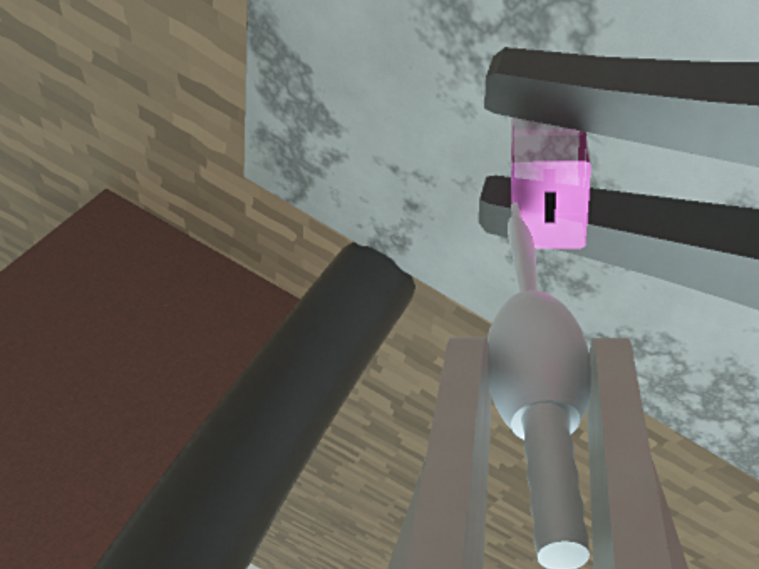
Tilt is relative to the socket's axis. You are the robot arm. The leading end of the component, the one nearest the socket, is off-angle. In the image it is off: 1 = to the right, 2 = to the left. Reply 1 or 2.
2
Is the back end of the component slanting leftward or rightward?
It slants rightward.
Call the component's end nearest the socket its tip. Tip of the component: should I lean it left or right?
Right.
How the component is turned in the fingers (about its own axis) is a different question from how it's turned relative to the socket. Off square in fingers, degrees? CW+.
-14.3°
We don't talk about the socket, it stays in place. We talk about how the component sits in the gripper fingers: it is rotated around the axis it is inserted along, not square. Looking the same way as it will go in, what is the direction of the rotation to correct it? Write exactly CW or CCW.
CW
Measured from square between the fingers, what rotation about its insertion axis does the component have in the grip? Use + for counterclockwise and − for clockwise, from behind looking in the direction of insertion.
14.3°
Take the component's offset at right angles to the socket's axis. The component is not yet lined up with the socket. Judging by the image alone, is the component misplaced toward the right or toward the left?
Toward the left
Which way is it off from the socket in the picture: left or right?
Left
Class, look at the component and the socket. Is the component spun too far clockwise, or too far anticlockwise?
anticlockwise
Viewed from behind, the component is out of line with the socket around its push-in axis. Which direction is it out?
Counterclockwise
